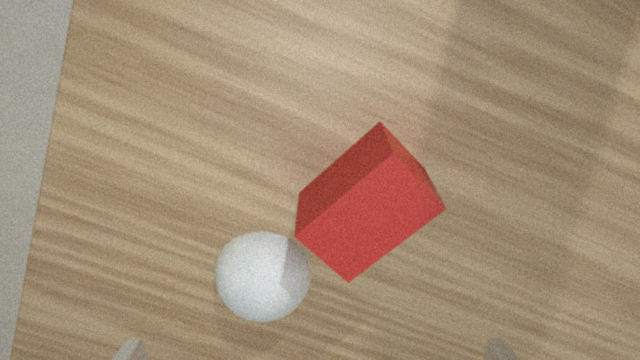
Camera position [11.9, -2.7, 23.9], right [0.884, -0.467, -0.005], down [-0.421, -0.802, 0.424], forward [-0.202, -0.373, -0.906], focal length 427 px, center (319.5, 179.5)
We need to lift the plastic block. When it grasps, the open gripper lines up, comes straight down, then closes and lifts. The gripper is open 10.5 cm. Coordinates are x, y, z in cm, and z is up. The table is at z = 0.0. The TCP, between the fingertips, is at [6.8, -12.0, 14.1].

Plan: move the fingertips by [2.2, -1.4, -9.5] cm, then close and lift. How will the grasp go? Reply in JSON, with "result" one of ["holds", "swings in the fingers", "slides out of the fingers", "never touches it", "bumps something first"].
{"result": "holds"}

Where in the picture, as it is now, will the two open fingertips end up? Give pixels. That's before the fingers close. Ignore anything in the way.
[266, 213] and [470, 212]

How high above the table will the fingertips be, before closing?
4.7 cm
